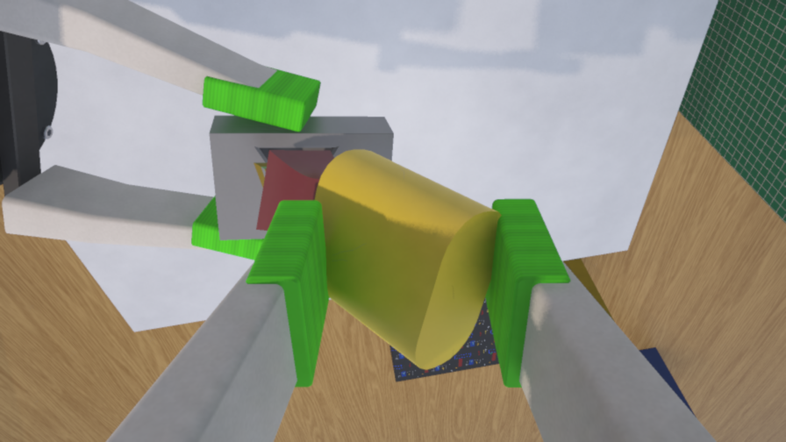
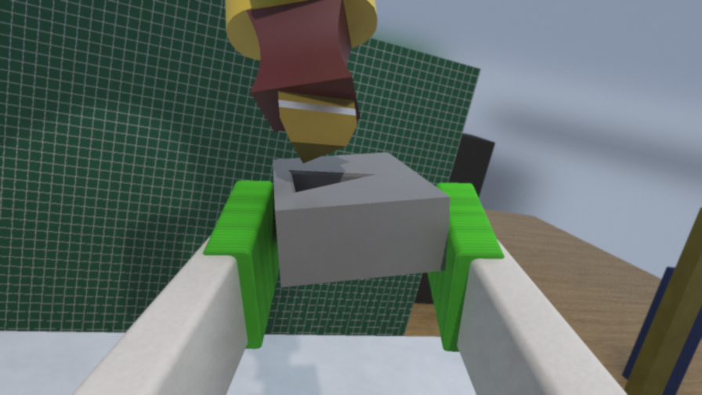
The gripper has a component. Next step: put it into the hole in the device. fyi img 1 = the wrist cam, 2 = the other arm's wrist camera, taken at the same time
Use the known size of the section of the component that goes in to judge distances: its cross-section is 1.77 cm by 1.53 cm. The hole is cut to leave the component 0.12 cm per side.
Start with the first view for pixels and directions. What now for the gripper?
Tilt the component's tail end 33° left, pivoting on its tip. Turn it 13° counterclockwise, as seen from its tail end. Move the component 7.6 mm right and 1.7 mm farther from the camera. Then slide it straight in.

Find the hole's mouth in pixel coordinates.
[297, 168]

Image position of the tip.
[271, 174]

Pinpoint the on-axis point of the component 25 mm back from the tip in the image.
[326, 209]

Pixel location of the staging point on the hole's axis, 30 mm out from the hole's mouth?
[302, 216]

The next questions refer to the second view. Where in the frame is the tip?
[313, 150]

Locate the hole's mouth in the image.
[319, 178]

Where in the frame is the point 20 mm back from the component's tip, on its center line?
[306, 72]

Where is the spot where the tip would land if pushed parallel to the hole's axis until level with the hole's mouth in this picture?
[315, 186]

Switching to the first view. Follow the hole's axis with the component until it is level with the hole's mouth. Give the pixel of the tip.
[271, 163]
